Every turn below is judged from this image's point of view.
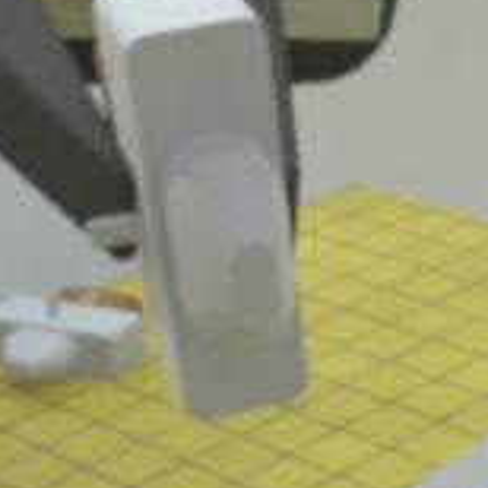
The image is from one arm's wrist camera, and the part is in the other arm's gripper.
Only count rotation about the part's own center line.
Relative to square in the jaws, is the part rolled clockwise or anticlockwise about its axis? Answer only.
Anticlockwise
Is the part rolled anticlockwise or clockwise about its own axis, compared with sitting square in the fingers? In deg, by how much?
11 degrees anticlockwise
